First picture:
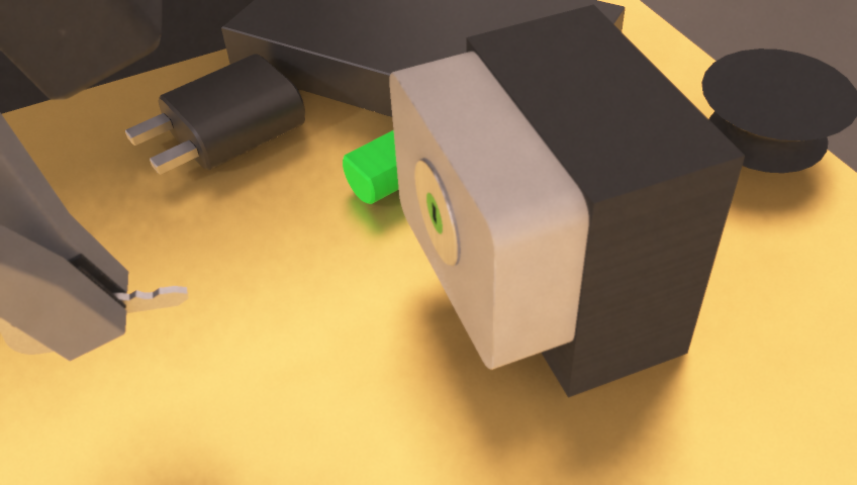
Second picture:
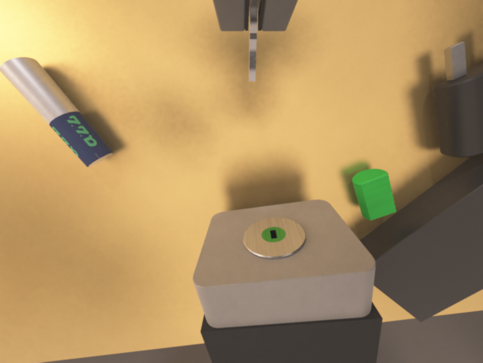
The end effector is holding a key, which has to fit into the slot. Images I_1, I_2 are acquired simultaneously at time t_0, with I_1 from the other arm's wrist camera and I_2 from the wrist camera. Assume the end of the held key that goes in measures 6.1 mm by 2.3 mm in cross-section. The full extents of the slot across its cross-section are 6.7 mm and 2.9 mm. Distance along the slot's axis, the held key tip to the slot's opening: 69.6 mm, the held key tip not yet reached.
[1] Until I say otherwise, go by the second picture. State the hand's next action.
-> Tilt the key's tail end 9.7° to the left and 2.6° further from the camera, pivoting on its tip. Shift the key 0.6 mm to the right and 0.9 mm nearer to the camera. Then guide it straight in.
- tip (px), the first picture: (187, 292)
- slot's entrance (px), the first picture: (434, 213)
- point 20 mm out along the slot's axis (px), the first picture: (366, 234)
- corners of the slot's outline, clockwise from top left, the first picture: (432, 201), (436, 208), (436, 225), (433, 218)
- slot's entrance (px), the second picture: (273, 234)
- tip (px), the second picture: (252, 81)
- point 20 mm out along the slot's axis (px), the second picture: (268, 198)
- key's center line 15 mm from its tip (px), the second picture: (253, 32)
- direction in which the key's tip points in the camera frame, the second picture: [0.00, 0.91, 0.42]
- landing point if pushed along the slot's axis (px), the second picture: (272, 233)
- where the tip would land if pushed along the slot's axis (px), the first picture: (435, 216)

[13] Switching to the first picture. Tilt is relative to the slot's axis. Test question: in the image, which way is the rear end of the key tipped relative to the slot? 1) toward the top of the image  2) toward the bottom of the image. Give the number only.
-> 1

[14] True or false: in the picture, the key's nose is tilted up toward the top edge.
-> False

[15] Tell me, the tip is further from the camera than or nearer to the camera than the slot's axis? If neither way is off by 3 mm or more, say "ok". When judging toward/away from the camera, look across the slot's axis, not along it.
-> ok
